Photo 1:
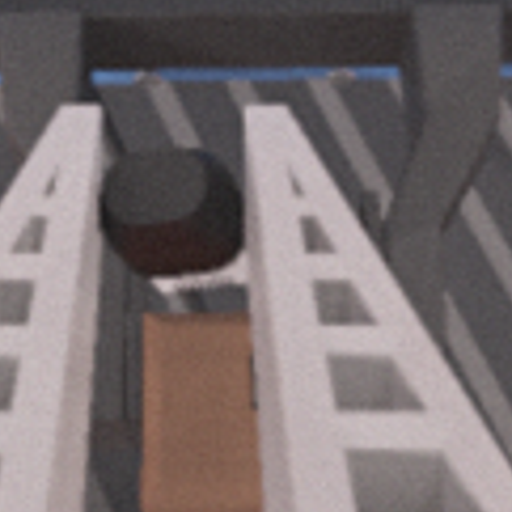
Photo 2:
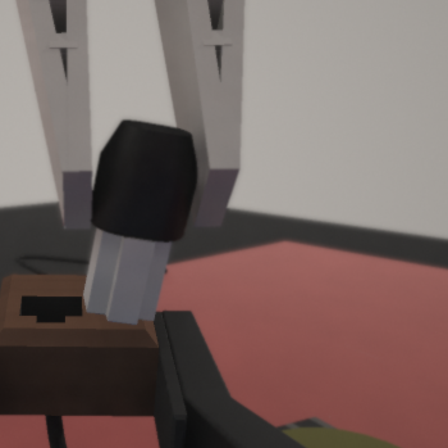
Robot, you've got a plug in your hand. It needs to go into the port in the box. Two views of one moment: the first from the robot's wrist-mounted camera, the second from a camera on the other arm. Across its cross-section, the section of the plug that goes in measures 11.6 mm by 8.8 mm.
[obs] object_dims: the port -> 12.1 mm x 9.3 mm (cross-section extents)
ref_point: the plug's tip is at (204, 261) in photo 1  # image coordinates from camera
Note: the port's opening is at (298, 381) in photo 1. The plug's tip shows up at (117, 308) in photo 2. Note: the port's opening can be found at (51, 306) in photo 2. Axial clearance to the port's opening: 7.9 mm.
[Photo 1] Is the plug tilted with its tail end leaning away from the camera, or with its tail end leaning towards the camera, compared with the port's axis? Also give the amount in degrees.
8° towards

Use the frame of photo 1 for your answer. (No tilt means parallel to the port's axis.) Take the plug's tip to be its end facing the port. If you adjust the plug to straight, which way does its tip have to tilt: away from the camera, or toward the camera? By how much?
Toward the camera, 8 degrees

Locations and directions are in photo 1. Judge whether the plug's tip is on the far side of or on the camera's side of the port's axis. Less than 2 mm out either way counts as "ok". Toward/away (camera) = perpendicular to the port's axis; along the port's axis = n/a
Far side

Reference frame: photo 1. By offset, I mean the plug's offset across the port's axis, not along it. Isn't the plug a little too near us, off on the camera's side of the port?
No
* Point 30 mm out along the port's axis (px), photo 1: (310, 296)
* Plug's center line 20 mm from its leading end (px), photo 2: (141, 199)
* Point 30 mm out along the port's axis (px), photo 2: (51, 161)
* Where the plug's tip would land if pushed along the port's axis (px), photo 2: (115, 346)
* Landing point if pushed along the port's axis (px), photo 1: (205, 283)

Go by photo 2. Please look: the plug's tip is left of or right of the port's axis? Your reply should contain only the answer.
Right

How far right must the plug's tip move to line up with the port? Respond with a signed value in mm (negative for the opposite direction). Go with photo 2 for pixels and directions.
-12.2
